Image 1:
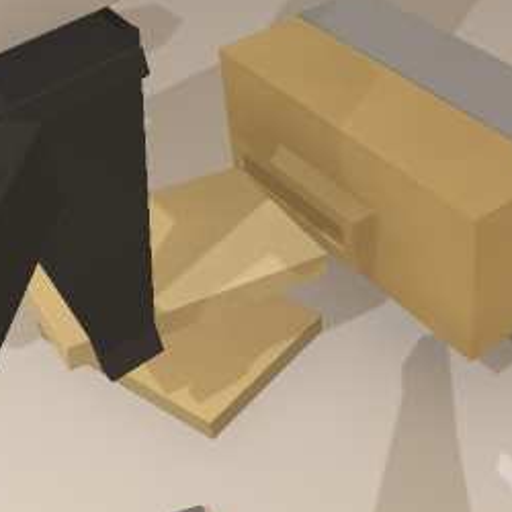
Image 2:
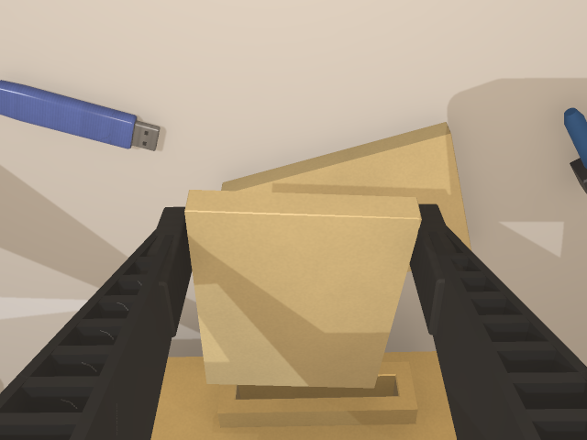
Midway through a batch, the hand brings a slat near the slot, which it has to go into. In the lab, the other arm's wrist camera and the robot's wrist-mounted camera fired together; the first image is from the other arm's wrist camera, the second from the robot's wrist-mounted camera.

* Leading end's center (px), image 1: [279, 217]
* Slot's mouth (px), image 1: [289, 198]
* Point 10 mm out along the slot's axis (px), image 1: [261, 212]
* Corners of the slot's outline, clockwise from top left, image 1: [240, 151], [342, 229], [343, 250], [243, 171]
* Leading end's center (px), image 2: [290, 376]
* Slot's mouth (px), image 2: [316, 386]
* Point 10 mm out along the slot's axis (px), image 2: [315, 366]
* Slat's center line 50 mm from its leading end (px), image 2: [299, 266]
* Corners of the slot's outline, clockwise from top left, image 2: [237, 378], [395, 374], [398, 395], [235, 398]
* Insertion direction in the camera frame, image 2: [0.04, 0.79, 0.62]
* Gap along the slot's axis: 8.6 mm
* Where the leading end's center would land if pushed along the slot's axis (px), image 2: [292, 393]
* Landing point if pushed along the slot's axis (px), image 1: [304, 204]
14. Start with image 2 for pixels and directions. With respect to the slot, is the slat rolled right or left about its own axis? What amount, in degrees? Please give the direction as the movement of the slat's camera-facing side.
0 deg
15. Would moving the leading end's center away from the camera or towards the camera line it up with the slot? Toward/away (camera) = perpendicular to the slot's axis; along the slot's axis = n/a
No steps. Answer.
Away
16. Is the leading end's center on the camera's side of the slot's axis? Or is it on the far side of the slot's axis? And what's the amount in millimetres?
Camera's side, 2.0 mm
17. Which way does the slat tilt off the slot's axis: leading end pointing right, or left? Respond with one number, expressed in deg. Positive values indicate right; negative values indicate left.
-5
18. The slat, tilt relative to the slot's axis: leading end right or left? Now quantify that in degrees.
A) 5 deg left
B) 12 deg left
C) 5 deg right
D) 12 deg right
A
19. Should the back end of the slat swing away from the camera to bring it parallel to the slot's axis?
Yes
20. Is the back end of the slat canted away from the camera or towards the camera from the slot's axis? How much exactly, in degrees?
Towards, 7 deg
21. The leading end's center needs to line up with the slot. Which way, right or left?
Right
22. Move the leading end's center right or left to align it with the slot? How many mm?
Right, 7.6 mm
